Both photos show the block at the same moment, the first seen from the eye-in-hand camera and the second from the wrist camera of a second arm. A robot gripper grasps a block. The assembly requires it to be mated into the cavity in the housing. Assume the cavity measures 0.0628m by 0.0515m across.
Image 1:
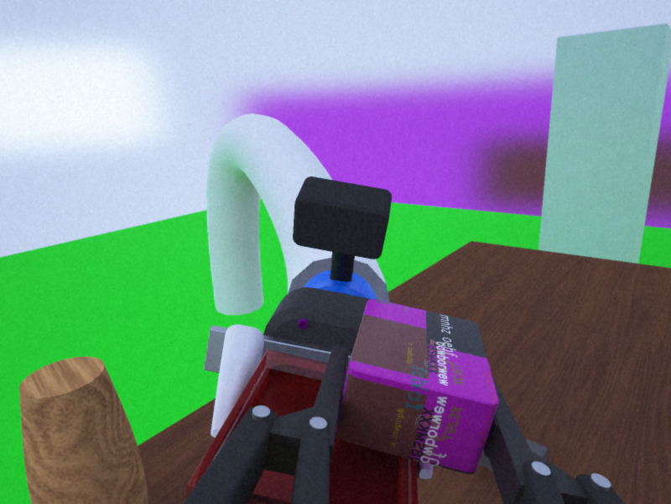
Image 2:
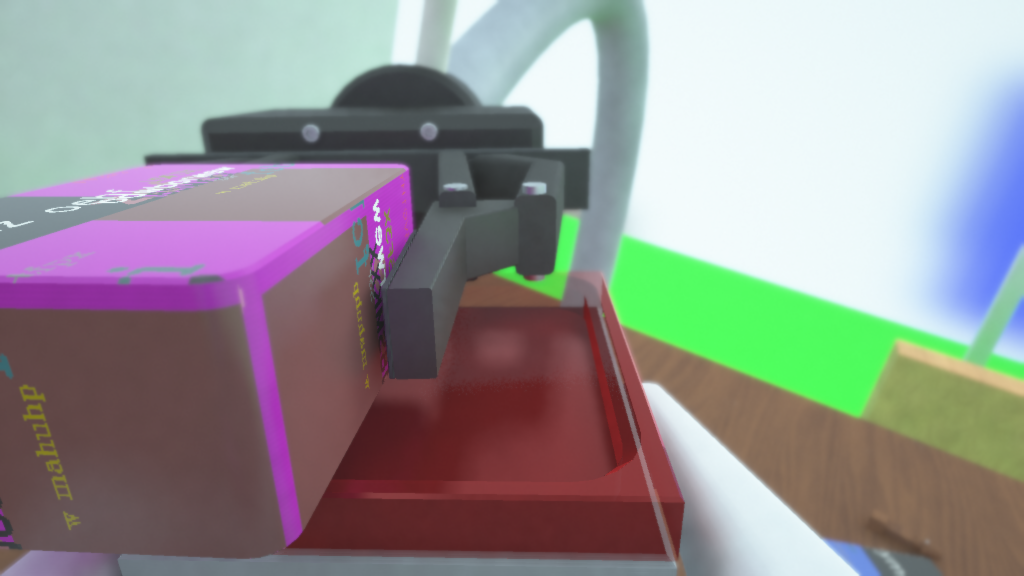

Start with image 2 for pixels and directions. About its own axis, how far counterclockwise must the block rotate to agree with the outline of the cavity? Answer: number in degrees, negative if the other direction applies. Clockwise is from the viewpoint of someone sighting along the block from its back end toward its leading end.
+2
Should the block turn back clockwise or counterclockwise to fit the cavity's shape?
counterclockwise
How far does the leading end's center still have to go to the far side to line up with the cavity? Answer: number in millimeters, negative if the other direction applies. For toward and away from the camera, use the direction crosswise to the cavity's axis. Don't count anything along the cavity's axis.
+7.6
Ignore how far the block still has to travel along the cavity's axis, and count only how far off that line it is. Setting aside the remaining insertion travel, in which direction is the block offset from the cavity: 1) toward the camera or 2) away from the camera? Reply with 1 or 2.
1
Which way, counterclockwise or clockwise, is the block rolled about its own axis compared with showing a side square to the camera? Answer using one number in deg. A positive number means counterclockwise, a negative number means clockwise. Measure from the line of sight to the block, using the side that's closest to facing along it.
-34
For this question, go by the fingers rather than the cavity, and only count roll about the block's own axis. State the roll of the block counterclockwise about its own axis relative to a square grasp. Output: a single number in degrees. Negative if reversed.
-5
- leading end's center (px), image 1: (406, 403)
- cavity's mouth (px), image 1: (324, 422)
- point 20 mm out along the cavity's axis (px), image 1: (334, 369)
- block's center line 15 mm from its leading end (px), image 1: (415, 367)
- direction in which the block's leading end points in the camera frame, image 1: [-0.17, 0.94, 0.31]
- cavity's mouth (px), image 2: (438, 342)
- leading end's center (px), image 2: (214, 389)
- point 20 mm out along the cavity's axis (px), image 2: (431, 219)
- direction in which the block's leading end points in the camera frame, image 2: [0.01, 0.94, 0.35]
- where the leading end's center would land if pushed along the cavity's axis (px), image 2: (217, 401)
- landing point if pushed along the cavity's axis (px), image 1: (405, 407)
